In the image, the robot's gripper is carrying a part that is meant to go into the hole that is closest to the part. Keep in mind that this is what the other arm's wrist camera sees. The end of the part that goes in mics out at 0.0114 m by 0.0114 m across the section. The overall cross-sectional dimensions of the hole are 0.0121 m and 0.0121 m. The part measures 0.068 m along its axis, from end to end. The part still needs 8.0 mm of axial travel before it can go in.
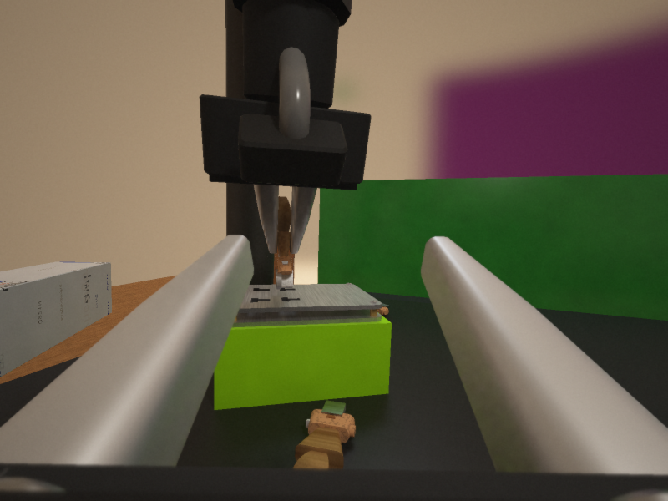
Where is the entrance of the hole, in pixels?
[290, 299]
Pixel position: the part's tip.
[284, 287]
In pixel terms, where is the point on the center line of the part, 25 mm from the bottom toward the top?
[283, 252]
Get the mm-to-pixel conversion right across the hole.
1.5
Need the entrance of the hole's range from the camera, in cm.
21.6 cm
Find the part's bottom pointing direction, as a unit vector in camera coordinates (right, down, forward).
[0.07, 0.96, -0.28]
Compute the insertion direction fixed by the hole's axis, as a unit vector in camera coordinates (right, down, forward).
[-0.03, 1.00, 0.07]
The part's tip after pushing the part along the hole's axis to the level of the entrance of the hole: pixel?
[284, 299]
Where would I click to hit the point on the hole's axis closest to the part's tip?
[291, 287]
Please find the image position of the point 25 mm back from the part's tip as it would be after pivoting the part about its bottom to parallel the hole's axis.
[285, 251]
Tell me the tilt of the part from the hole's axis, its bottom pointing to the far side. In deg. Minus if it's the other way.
-21
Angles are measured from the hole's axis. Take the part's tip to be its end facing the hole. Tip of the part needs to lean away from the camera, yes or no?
Yes
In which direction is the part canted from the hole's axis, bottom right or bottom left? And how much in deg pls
right, 3 degrees
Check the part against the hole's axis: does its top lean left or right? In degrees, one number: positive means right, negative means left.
-3
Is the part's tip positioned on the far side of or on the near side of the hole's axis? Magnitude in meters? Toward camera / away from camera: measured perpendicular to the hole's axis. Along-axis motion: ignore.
Unclear from this view: somewhere between 0.0090 m to the near side and 0.0040 m to the far side. I'd look again from closer, or from another side.
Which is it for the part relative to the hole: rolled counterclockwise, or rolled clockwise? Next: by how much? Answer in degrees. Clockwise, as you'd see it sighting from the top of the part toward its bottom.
Can't tell exactly from this view: somewhere between 22 degrees clockwise and 6 degrees counterclockwise. I'd look again from closer, or from another side.
